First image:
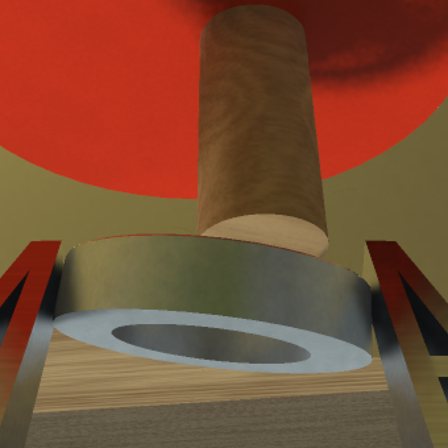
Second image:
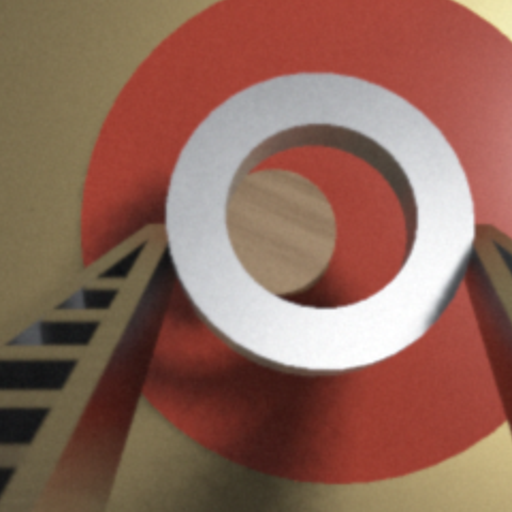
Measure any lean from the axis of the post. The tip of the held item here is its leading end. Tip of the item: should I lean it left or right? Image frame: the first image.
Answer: Left.
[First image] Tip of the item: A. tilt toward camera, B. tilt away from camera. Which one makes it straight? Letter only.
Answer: B
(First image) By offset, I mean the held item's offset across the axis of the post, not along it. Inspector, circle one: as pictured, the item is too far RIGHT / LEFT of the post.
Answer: Left
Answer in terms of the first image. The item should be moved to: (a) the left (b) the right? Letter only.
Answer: b
